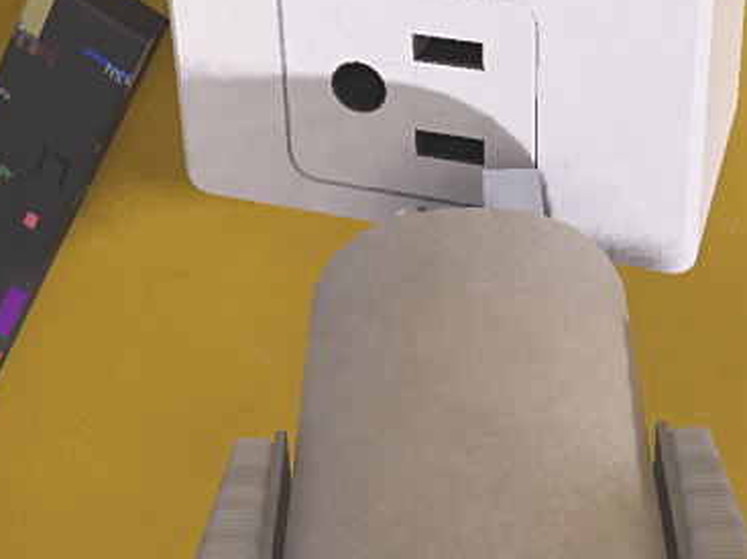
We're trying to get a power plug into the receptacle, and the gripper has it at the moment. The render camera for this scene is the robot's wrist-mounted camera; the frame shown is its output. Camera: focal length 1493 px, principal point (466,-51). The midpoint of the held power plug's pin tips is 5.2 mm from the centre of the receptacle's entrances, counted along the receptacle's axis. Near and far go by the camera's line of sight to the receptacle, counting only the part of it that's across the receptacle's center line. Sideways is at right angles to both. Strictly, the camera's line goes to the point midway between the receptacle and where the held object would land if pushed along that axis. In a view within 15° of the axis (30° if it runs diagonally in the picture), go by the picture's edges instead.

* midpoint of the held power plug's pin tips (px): (466,218)
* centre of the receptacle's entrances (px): (406,94)
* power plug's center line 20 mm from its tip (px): (469,342)
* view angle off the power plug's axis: 38°
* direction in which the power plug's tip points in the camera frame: [-0.02, -0.47, 0.88]
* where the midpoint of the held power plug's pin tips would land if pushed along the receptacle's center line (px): (479,193)
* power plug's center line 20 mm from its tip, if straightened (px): (409,329)
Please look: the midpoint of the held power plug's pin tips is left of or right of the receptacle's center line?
right
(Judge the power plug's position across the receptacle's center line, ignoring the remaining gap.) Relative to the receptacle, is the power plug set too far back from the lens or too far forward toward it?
Too far back from the lens, 7.0 mm.
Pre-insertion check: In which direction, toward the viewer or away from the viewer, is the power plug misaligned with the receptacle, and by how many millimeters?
Away from the viewer, 7.0 mm
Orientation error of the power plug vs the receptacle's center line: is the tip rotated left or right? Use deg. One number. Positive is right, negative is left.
-17
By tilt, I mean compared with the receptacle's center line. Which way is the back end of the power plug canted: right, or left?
It's canted right.
